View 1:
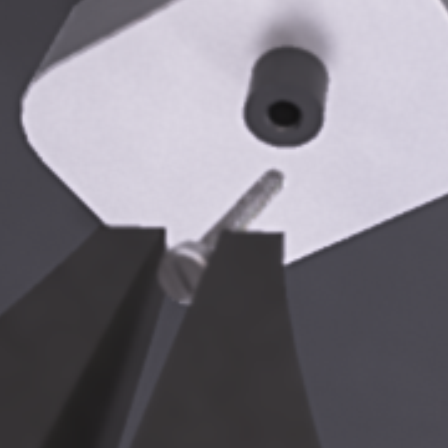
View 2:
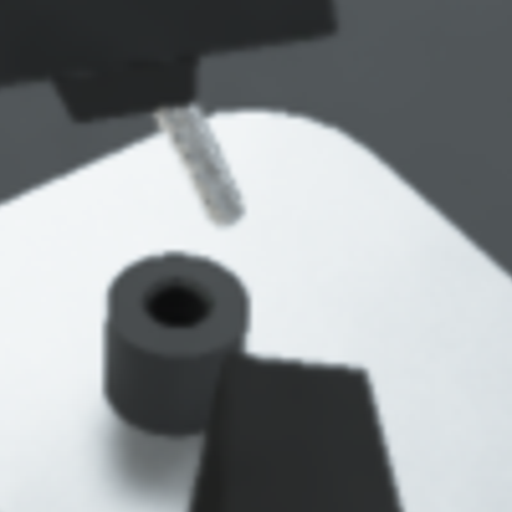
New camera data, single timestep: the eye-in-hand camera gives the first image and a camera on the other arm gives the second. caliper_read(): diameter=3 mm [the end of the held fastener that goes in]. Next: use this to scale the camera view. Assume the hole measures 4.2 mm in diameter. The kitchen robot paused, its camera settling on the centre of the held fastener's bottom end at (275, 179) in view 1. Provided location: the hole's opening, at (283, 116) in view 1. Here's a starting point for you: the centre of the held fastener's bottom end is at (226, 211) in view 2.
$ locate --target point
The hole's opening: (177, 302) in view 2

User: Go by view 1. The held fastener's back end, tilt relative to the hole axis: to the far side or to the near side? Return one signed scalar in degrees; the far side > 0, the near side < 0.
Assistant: -16
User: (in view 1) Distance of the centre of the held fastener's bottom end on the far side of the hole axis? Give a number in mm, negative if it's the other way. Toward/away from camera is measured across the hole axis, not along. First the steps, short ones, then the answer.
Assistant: View 1: tip at (275, 179), hole at (283, 116)
View 2: tip at (226, 211), hole at (177, 302)
Let g be the gap along the axis, d the offset away from view 1's camera, and s the offset to the right in view 1
s ≈ 0.4 mm
In view 1 it looks 7.7 mm out along the axis: 0.6 g + 0.8 d = 7.7
In view 2 it looks 3.0 mm across the axis (right is positive): 1.0 d + 0.06 s = 3.0
Solving: g = 8.9 mm, d = 3.0 mm
=> +3.0
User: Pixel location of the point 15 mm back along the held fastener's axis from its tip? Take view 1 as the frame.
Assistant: (229, 228)
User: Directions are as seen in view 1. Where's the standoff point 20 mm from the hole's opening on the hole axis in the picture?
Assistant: (264, 222)
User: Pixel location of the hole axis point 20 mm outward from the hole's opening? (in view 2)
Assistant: (189, 87)
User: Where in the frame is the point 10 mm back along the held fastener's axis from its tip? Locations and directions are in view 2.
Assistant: (188, 130)
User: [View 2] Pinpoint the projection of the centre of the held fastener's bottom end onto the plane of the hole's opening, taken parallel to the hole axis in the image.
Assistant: (219, 303)
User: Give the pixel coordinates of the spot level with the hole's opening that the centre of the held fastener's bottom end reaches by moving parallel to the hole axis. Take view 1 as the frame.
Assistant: (283, 134)
